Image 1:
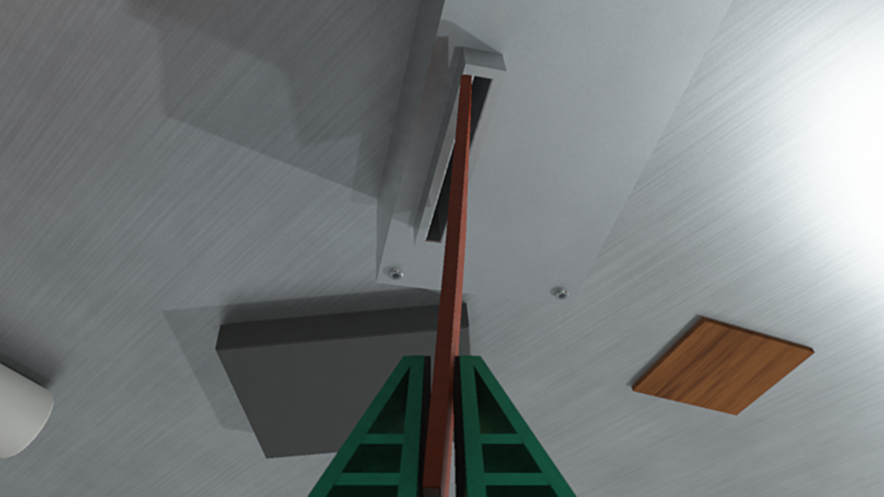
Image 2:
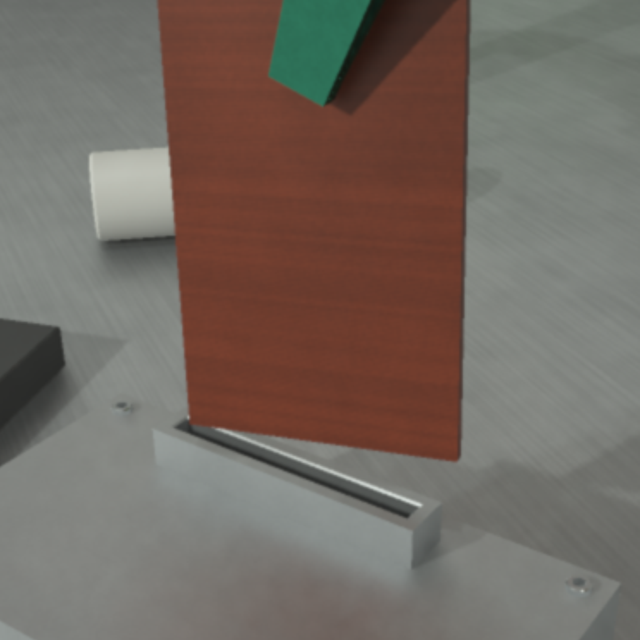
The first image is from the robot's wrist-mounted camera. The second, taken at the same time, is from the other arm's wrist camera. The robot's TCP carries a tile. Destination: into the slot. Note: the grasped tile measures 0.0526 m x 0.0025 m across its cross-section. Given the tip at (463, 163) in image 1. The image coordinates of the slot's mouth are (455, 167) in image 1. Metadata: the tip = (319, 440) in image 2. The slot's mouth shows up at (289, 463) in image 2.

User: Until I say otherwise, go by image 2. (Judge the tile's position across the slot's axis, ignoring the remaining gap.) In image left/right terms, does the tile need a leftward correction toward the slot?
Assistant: Yes
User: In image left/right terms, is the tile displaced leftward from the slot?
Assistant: No
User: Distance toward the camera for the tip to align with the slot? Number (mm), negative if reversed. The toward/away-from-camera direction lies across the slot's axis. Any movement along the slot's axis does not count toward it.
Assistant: -4.0
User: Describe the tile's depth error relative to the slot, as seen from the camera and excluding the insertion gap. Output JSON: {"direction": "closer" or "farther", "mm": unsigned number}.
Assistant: {"direction": "closer", "mm": 4.0}
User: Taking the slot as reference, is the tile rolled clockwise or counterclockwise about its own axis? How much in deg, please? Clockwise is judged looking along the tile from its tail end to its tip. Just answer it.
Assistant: counterclockwise, 13°
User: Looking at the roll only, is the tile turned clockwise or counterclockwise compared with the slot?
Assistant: counterclockwise
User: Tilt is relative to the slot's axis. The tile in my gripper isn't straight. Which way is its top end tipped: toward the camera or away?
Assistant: Away from the camera.
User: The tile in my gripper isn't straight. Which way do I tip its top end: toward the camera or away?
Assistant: Toward the camera.
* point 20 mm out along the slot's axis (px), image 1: (461, 216)
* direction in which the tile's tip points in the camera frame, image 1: [0.07, -0.73, 0.68]
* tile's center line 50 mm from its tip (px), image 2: (311, 167)
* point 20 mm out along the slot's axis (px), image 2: (286, 371)
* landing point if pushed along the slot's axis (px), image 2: (320, 474)
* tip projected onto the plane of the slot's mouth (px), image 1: (461, 146)
